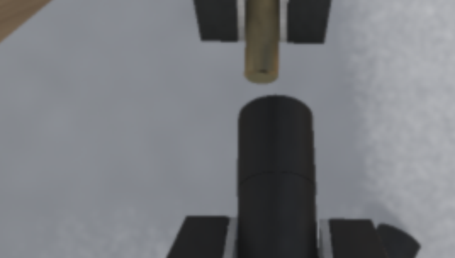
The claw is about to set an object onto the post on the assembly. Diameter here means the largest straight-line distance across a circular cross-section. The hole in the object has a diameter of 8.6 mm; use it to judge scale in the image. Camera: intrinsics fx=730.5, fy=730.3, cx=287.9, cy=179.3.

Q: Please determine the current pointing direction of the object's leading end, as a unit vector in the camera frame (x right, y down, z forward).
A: [-0.02, -0.84, 0.54]
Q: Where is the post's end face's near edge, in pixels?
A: [261, 73]
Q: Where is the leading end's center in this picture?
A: [275, 117]
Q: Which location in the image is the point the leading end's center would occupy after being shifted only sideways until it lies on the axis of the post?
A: [259, 120]
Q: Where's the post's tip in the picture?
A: [261, 78]
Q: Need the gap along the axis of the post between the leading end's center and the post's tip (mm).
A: 10
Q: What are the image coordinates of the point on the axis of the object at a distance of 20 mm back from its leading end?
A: [276, 194]
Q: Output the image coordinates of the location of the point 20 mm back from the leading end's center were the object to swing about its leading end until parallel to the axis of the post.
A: [273, 206]
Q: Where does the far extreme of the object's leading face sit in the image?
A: [275, 139]
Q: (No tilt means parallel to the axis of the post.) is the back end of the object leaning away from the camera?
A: no
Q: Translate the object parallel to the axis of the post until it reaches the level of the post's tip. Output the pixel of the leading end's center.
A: [276, 75]
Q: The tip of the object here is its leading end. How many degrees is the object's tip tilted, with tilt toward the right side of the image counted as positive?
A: -2°
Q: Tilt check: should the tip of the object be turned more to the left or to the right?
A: right
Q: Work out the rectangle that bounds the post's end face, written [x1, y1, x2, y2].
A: [246, 73, 275, 84]
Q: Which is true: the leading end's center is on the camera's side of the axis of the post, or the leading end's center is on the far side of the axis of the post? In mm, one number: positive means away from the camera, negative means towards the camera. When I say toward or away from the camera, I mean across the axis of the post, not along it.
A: -2
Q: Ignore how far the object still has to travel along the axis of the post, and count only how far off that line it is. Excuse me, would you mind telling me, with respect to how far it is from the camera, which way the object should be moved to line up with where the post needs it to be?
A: Farther from the camera
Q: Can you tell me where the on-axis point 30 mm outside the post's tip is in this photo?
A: [257, 207]
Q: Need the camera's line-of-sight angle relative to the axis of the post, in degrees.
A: 68
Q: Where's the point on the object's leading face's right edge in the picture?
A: [312, 118]
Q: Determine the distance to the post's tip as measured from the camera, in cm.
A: 16.8 cm
